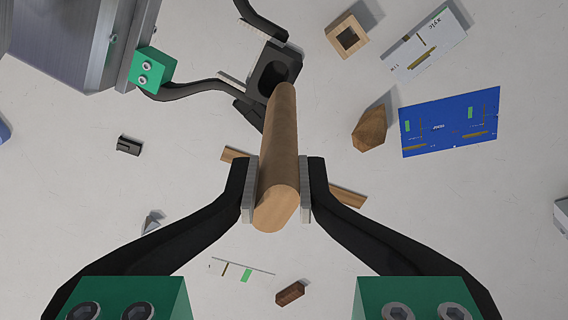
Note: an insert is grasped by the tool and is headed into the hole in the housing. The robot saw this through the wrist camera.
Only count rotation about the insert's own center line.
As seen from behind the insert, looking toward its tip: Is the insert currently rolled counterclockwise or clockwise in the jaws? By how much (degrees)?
Clockwise, 29°

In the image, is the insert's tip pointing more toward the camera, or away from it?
Away
